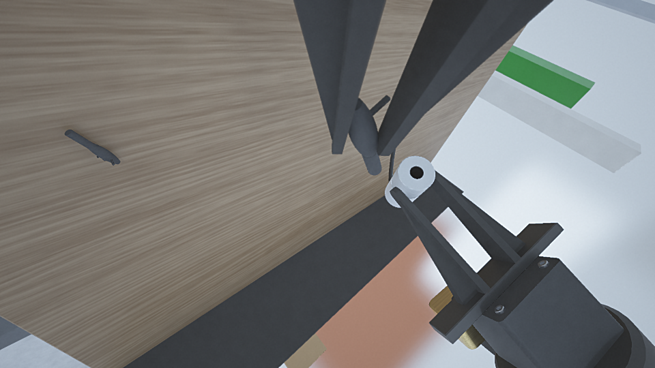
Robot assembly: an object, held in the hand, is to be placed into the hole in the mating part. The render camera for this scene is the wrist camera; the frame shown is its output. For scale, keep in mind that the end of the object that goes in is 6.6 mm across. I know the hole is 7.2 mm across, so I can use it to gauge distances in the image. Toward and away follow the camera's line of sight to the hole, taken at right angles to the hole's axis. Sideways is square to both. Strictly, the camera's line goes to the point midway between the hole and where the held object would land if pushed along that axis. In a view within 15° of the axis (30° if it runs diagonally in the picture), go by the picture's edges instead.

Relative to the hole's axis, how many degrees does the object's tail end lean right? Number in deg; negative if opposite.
-12.4
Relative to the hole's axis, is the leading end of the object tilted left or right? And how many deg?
right, 12.4°
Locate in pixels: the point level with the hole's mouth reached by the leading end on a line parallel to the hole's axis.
[369, 183]
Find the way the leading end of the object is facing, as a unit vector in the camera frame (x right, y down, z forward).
[0.28, 0.32, 0.91]
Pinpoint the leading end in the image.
[374, 169]
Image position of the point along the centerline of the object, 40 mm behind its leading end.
[360, 124]
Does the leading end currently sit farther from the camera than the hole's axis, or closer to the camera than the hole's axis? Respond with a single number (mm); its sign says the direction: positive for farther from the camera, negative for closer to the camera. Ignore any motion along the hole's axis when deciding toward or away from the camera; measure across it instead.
-20
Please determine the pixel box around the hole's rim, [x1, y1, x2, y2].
[410, 166, 423, 178]
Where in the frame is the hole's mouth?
[416, 172]
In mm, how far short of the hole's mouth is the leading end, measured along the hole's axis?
23 mm
